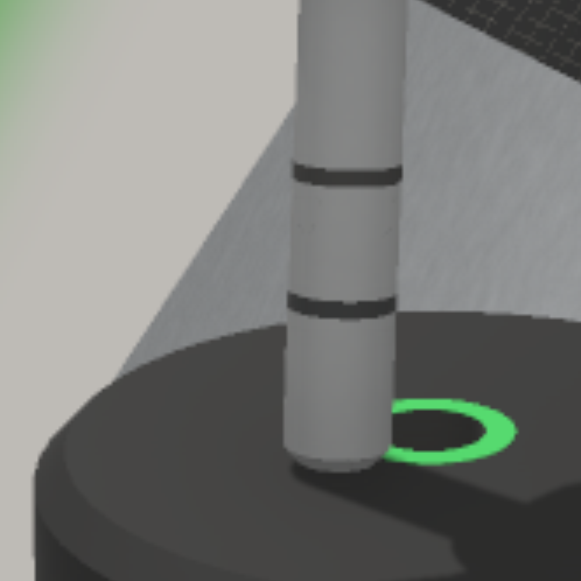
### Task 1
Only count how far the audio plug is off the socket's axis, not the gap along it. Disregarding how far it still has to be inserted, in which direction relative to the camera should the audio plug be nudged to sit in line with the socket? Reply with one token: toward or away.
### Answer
away
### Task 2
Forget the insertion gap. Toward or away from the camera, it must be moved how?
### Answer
Away from the camera
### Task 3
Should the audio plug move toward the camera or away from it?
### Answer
away
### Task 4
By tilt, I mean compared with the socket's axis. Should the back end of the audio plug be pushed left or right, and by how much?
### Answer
Left, 2.0°
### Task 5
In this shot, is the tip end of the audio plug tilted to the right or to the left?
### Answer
It's tilted to the left.
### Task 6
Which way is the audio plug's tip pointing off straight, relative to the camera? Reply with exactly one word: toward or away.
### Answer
toward
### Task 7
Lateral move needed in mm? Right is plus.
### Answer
5.5 mm
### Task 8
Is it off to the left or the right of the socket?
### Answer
left
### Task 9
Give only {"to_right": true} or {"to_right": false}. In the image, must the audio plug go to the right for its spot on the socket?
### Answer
{"to_right": true}
